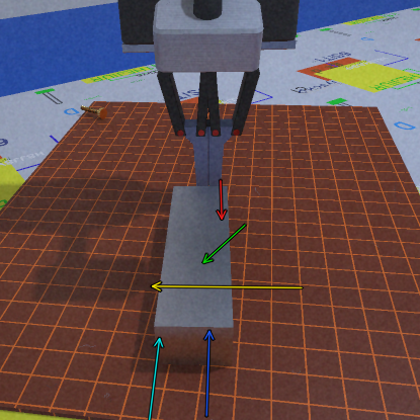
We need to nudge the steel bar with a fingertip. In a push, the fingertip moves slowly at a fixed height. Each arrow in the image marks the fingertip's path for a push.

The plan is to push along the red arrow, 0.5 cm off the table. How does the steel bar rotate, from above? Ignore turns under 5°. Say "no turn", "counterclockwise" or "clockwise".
no turn
